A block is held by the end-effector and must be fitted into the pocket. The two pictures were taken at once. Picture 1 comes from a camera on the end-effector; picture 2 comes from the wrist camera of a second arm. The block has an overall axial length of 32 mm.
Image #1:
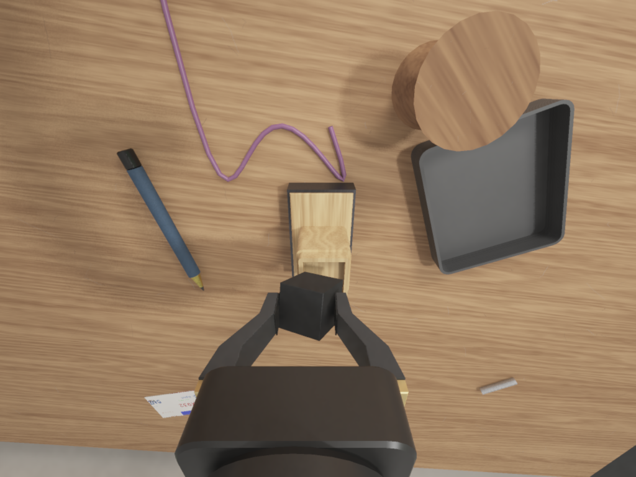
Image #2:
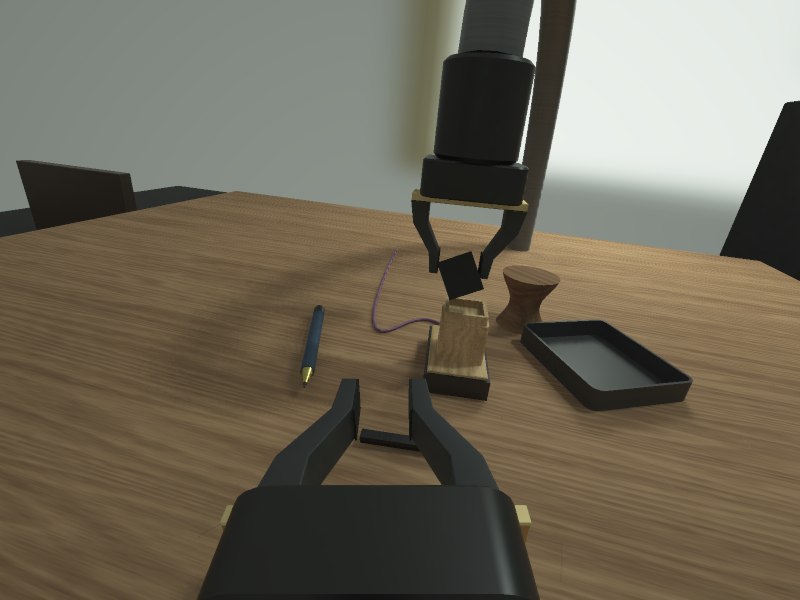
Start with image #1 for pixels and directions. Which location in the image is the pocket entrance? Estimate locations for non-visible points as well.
[323, 278]

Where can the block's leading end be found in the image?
[321, 295]

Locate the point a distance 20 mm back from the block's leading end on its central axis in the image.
[308, 304]

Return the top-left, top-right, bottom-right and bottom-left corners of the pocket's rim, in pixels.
[302, 262], [345, 262], [343, 294], [303, 294]

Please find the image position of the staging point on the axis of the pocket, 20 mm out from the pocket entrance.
[324, 297]

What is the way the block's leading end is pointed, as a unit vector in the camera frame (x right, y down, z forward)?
[0.43, -0.10, 0.90]

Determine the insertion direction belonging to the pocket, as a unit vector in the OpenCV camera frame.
[0.00, -0.49, 0.87]

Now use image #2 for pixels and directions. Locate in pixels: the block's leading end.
[466, 294]

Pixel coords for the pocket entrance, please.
[466, 306]

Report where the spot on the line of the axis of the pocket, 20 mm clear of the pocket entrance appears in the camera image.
[469, 284]

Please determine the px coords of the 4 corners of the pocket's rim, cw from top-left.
[449, 297], [482, 301], [484, 315], [448, 311]

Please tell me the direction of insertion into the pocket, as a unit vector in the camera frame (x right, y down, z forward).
[-0.08, 0.91, 0.40]

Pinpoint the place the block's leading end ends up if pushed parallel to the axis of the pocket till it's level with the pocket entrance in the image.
[464, 308]

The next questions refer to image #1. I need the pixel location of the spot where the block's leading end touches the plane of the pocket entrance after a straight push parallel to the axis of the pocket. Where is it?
[321, 283]

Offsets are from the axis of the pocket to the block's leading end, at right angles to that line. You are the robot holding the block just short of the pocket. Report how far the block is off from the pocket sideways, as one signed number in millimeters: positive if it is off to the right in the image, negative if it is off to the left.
-1.7 mm

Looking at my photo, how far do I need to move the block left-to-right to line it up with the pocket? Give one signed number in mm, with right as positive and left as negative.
+1.7 mm

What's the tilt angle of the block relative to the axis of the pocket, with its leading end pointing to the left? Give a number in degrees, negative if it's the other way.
-24.6

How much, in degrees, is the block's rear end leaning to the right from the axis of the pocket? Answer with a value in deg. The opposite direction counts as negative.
-24.6

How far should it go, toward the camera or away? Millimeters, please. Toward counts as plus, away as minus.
+4.3 mm

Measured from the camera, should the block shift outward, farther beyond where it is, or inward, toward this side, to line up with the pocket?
Inward

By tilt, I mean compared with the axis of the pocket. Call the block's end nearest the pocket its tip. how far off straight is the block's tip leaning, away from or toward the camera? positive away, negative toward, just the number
+23.7°

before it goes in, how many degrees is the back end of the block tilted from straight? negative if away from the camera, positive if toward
+23.7°

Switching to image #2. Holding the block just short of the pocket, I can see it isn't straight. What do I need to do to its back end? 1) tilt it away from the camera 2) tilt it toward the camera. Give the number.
2

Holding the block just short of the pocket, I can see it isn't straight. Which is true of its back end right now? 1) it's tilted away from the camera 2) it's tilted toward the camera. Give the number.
1
